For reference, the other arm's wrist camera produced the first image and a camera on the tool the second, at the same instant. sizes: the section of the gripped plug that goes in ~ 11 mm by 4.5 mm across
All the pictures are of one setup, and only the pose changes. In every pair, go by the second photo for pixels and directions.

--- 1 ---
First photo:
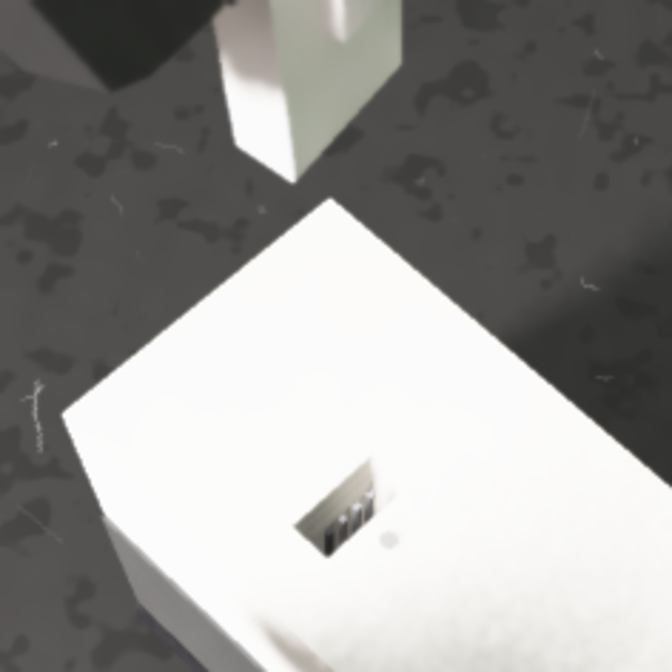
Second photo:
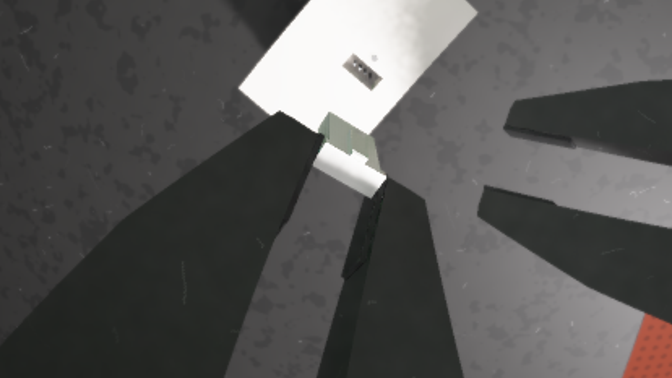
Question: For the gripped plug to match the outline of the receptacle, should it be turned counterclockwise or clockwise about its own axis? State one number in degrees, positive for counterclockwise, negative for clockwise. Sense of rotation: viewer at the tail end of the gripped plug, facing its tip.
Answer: -7
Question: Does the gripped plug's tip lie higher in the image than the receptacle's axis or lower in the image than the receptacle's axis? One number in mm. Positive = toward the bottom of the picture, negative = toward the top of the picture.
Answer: 2.2
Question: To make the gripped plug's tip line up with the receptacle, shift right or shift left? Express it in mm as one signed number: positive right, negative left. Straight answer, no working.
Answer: 3.3
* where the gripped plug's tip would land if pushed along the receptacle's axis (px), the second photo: (351, 80)

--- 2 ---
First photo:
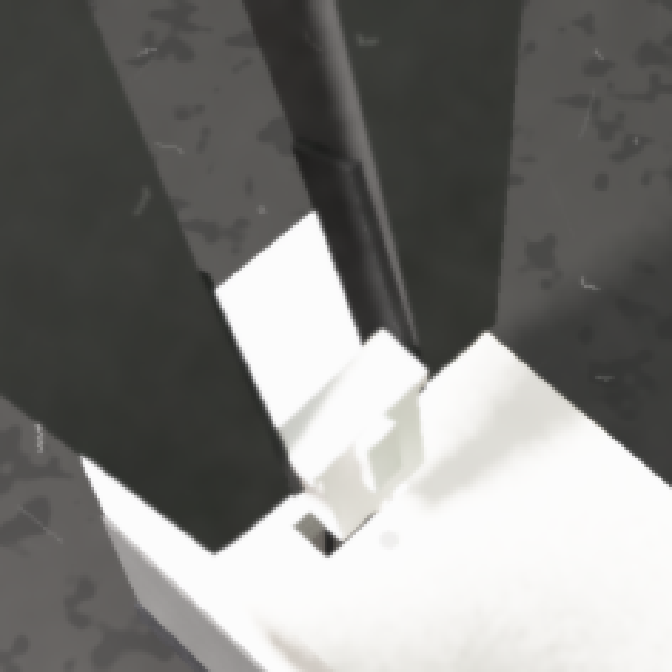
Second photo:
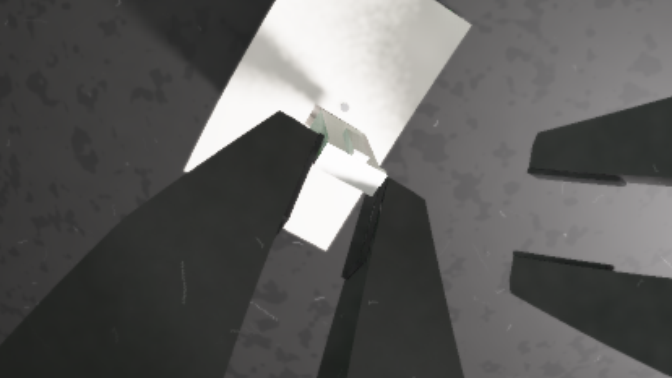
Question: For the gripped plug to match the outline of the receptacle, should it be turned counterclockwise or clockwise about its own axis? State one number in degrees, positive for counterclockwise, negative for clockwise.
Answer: 2
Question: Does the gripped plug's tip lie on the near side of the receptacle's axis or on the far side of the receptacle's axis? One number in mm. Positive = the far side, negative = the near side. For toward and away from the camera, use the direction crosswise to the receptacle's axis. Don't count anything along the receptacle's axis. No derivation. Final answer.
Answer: -2.4
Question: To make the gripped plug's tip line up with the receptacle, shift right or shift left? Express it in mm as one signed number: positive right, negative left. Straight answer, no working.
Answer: -1.2
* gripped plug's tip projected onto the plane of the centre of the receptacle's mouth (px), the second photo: (339, 118)

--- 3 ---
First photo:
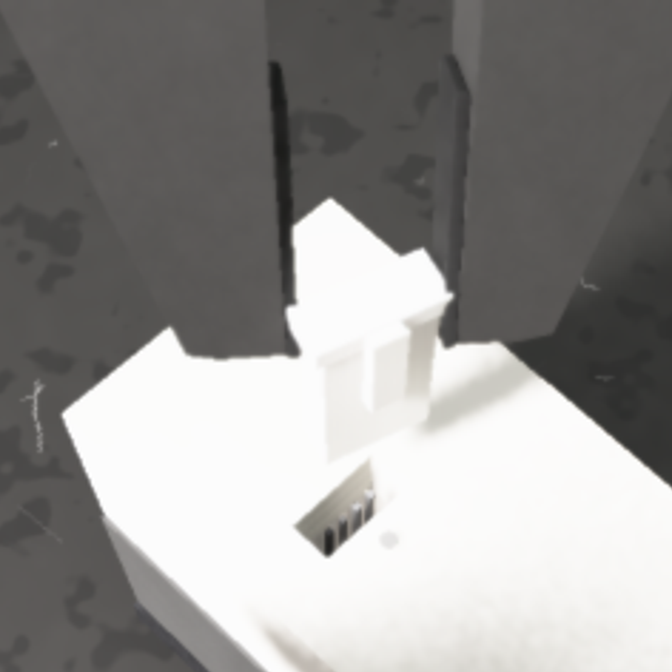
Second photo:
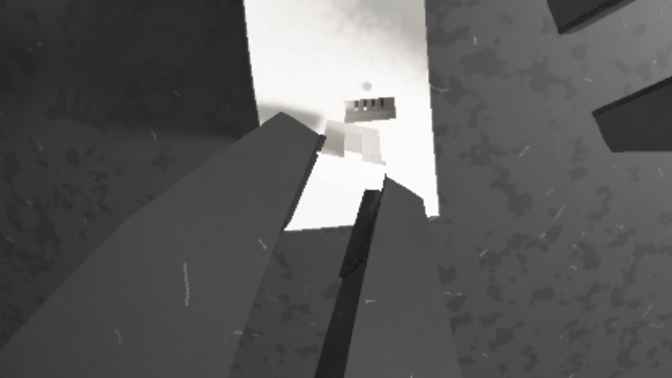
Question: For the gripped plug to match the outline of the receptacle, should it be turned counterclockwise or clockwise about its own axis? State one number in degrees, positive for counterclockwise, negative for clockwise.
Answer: 17
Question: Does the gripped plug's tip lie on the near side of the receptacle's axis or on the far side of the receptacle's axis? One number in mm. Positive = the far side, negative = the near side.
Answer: 2.6
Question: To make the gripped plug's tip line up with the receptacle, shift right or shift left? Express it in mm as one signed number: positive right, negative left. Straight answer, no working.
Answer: 3.9
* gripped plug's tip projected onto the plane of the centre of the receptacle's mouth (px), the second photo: (351, 120)

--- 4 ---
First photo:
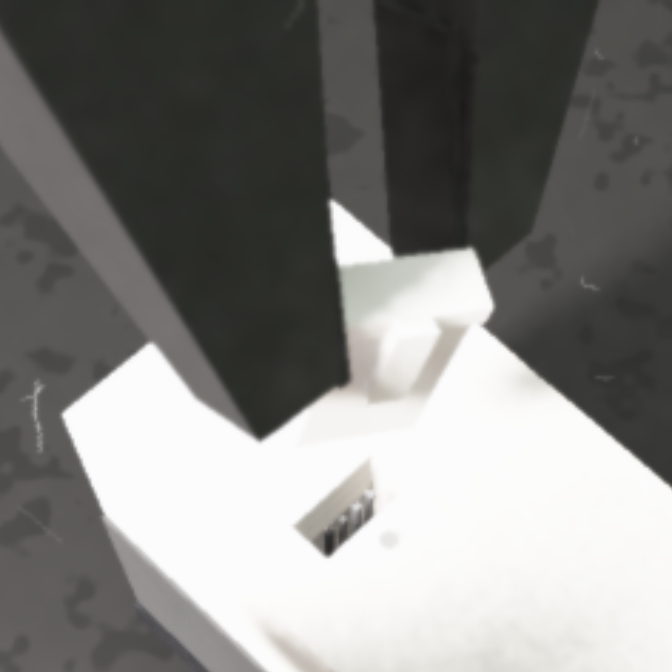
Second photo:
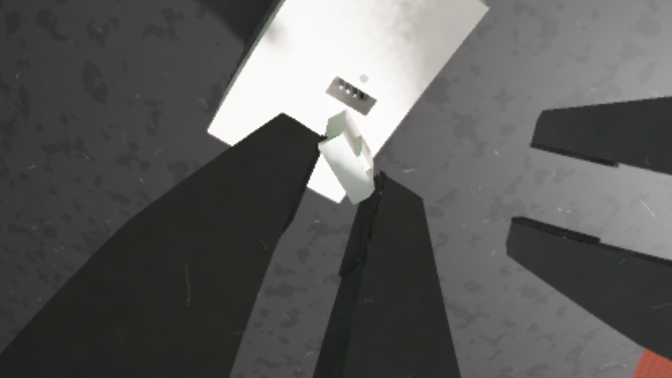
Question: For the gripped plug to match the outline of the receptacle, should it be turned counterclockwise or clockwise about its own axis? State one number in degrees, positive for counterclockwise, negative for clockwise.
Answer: 28
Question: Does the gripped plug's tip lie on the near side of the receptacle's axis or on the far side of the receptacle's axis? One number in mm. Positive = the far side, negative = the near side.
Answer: 0.3
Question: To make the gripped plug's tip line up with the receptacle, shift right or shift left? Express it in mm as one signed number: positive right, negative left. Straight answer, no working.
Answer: 0.0
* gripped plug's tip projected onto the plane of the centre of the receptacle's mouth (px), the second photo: (351, 97)

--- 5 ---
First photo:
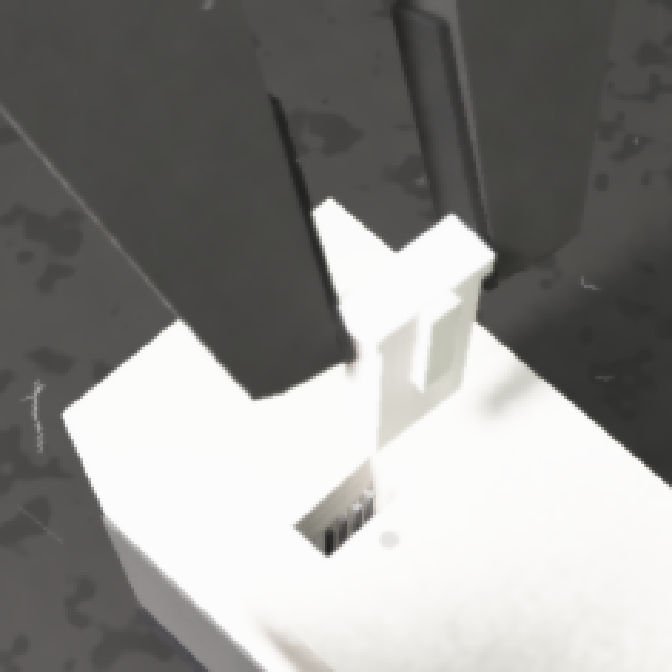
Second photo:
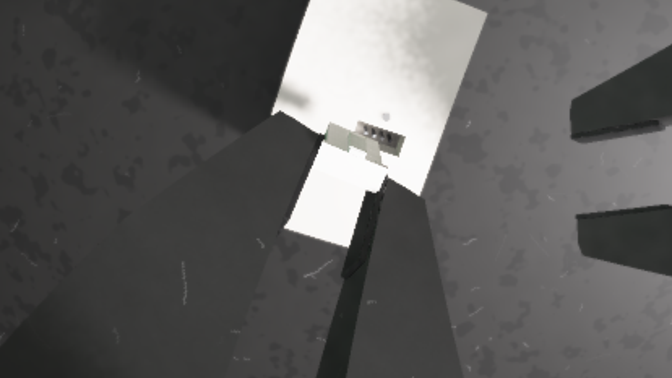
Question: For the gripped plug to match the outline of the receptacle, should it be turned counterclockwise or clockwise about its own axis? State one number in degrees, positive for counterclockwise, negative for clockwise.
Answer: 4
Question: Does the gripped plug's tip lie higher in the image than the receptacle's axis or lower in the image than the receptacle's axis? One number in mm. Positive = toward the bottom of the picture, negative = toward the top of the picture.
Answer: -2.6
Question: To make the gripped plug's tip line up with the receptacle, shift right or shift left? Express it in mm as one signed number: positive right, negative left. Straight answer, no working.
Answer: 6.5
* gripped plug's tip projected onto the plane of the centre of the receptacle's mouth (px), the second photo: (349, 129)
